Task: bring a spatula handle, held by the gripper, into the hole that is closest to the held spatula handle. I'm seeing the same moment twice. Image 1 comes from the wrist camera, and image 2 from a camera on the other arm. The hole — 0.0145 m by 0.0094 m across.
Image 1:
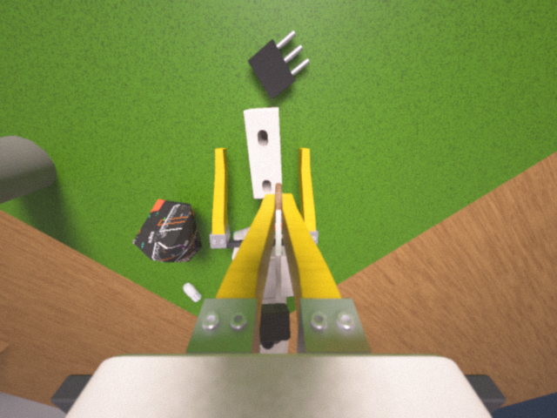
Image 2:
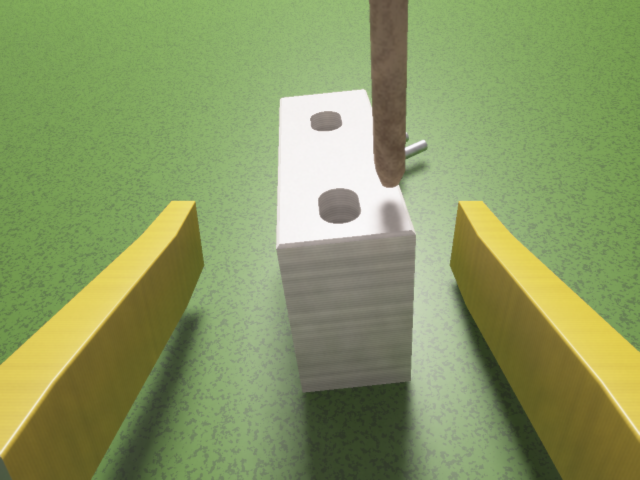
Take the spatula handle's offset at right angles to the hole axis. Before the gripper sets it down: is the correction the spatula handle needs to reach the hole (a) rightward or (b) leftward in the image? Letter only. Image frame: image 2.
b
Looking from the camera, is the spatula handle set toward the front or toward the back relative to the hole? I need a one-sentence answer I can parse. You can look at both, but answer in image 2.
It is set toward the back.
